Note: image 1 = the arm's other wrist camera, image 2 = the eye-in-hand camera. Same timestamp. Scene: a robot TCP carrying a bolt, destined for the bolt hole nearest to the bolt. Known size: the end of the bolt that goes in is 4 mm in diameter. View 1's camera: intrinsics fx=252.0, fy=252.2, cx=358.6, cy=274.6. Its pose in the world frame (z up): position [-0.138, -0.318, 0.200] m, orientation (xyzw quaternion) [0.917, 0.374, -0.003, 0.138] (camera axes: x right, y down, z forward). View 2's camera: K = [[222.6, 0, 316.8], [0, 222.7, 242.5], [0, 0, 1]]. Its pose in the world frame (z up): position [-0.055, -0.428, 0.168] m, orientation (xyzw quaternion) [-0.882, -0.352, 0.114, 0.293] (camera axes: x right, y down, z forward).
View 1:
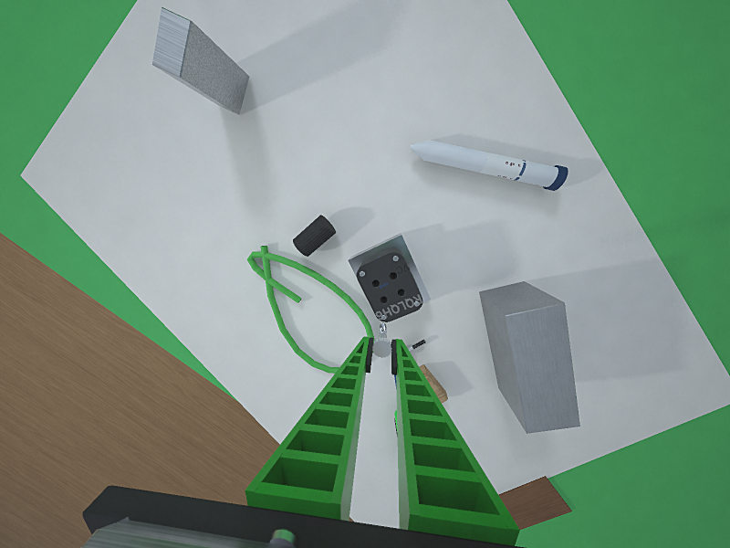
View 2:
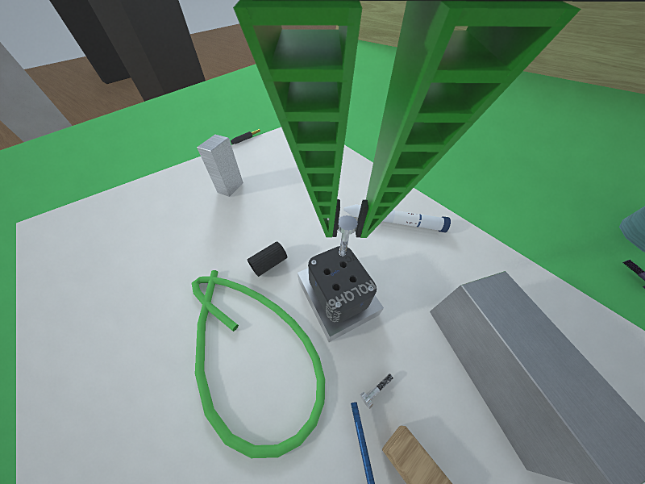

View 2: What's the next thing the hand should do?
It's lined up and straight, so guide it straight in.
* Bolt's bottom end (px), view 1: x=383, y=325
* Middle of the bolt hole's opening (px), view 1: x=384, y=300
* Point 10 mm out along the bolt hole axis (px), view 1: x=383, y=305
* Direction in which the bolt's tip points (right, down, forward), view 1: [0.11, -0.25, 0.96]
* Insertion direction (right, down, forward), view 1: [0.11, -0.25, 0.96]
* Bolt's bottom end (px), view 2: x=342, y=253
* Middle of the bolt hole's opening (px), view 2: x=336, y=286
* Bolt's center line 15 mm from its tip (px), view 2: x=345, y=236
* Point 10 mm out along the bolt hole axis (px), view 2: x=337, y=280
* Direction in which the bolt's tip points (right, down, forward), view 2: [0.00, 0.60, 0.80]
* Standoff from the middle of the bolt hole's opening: 43.2 mm
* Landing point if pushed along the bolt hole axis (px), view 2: x=336, y=287
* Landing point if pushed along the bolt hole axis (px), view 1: x=384, y=300
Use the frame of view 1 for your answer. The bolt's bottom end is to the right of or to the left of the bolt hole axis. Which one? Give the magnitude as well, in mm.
Right, 0.1 mm
